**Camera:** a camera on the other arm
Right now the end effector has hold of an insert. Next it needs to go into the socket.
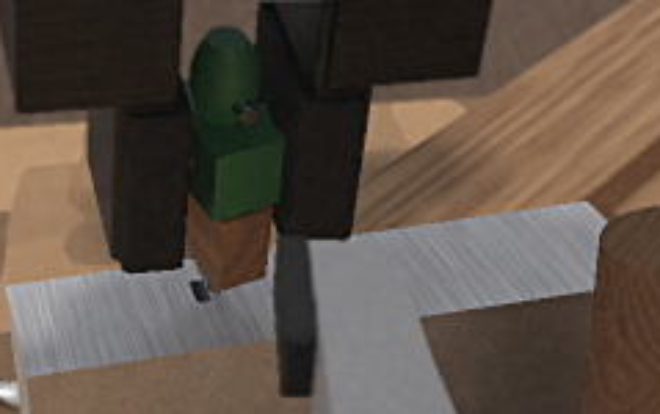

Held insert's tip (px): (208, 282)
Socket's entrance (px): (200, 291)
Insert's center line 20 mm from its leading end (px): (217, 160)
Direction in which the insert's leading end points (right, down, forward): [-0.04, 0.74, 0.67]
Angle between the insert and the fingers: 0°
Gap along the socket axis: 1 mm
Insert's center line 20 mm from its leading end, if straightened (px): (197, 135)
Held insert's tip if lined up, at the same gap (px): (199, 283)
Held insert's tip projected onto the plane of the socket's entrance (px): (209, 289)
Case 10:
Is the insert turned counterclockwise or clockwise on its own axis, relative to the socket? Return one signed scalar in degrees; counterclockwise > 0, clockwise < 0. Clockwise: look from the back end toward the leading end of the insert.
16
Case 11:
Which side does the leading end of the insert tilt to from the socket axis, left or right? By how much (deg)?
6° left
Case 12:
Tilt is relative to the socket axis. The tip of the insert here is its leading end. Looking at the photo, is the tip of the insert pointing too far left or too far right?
It's pointing too far left.
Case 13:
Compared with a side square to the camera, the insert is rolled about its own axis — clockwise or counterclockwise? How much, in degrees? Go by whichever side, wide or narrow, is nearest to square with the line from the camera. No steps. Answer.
31° counterclockwise
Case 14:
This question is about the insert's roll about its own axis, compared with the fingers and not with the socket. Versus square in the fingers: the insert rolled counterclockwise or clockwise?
Counterclockwise
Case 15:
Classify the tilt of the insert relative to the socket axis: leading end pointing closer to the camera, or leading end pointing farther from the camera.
Farther
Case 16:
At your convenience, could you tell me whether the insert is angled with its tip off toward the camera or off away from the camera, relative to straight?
Away
